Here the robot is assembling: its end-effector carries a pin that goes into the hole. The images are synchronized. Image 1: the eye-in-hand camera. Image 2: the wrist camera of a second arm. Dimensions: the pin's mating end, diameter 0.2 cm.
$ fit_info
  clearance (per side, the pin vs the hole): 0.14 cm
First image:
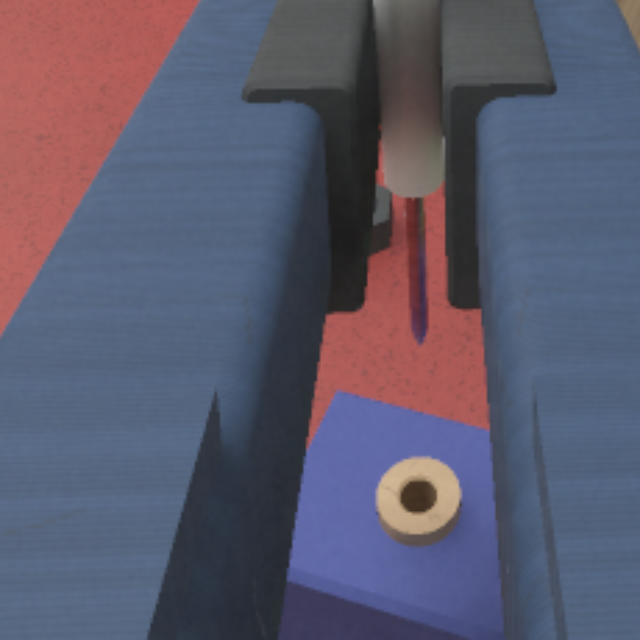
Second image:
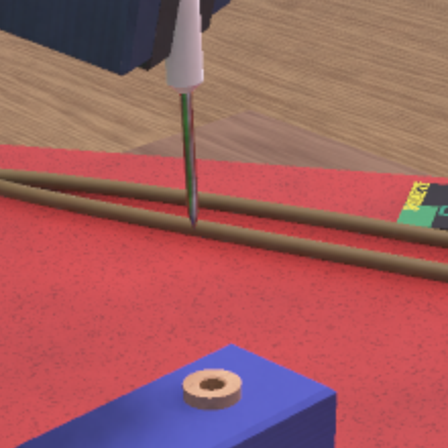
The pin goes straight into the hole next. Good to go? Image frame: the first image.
Not yet. Move the pin 2 mm left and 2 mm away from the camera. Then guide it straight in.
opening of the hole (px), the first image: (418, 494)
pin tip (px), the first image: (420, 344)
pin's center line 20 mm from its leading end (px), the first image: (415, 218)
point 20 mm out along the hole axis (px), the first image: (410, 392)
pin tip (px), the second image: (194, 229)
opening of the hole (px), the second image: (211, 383)
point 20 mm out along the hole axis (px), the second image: (210, 284)
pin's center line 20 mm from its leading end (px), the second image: (187, 116)
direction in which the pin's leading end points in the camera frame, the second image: [0.12, 0.80, 0.59]
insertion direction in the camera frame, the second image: [0.08, 0.81, 0.59]
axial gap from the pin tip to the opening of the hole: 31 mm
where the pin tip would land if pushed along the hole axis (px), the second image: (198, 385)
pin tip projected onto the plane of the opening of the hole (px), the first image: (431, 508)
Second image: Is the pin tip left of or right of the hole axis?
left
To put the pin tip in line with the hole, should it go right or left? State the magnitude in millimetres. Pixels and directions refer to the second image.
3 mm right
